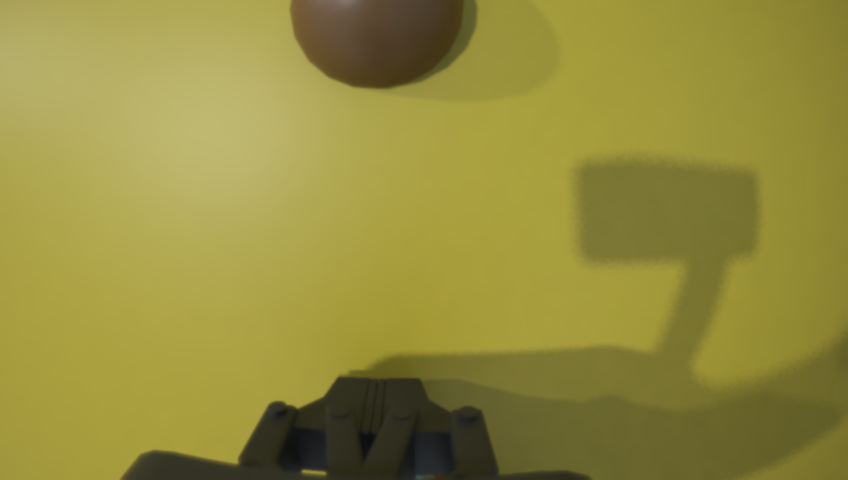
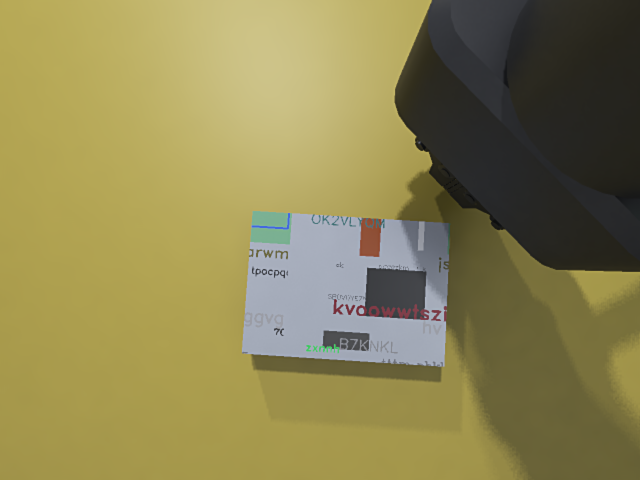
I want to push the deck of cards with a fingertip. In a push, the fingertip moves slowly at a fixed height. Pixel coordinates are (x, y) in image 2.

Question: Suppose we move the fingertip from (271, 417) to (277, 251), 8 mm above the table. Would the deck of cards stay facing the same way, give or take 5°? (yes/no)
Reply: no
